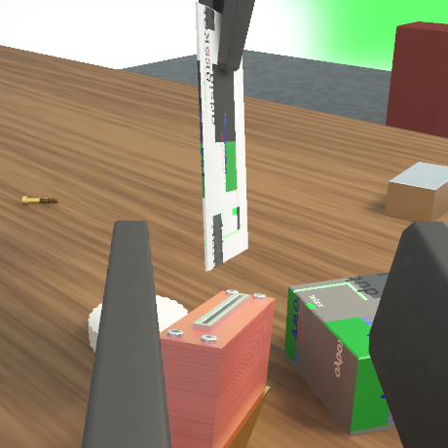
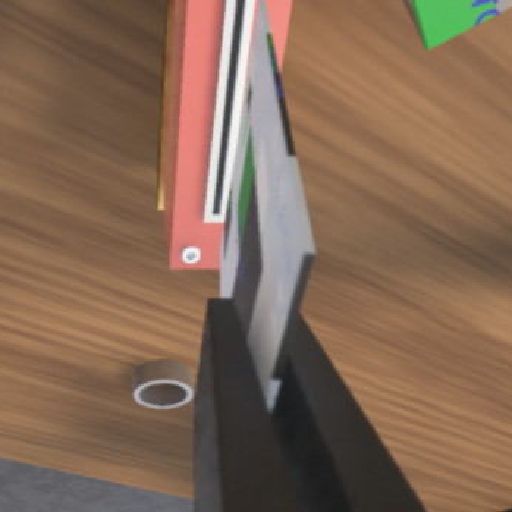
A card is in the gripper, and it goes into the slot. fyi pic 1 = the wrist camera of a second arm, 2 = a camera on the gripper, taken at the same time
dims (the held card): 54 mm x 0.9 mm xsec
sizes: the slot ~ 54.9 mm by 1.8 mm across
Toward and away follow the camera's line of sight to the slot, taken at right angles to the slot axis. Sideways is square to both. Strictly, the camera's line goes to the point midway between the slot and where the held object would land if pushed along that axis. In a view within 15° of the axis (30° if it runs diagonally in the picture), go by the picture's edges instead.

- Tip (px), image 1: (228, 259)
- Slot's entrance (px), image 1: (224, 307)
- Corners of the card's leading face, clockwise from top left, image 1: (206, 271), (245, 249), (247, 249), (209, 271)
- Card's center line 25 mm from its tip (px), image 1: (226, 190)
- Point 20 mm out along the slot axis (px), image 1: (228, 254)
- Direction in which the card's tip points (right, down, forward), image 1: [0.06, 0.98, 0.16]
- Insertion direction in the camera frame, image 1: [-0.06, 0.98, 0.19]
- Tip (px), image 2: (239, 139)
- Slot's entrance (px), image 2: (228, 110)
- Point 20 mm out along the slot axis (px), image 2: (240, 144)
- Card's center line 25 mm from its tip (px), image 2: (241, 195)
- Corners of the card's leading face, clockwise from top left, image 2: (258, 4), (262, 4), (224, 242), (221, 242)
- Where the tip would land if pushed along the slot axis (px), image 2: (228, 109)
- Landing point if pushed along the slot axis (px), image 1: (224, 307)
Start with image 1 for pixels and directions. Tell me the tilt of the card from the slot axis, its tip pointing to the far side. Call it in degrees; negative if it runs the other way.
-1
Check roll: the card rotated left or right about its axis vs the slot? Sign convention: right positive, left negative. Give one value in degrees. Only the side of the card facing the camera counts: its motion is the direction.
-1
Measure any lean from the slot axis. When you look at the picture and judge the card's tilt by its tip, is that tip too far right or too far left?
The tip is too far right.
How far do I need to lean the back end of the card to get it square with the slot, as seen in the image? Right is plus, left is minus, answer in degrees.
7°
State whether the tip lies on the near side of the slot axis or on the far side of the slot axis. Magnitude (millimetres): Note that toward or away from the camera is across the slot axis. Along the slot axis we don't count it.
0 mm
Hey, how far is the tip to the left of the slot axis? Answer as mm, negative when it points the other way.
0
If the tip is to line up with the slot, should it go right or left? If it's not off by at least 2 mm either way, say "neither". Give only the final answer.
neither
